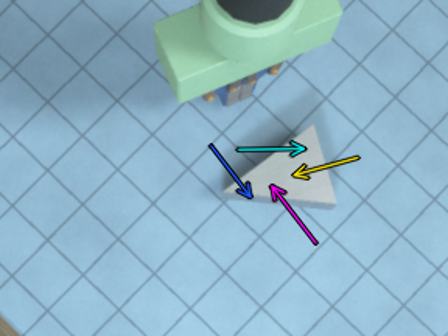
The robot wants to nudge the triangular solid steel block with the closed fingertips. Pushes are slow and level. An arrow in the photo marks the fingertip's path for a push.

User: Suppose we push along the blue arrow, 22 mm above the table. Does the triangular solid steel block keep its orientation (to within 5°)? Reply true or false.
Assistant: false
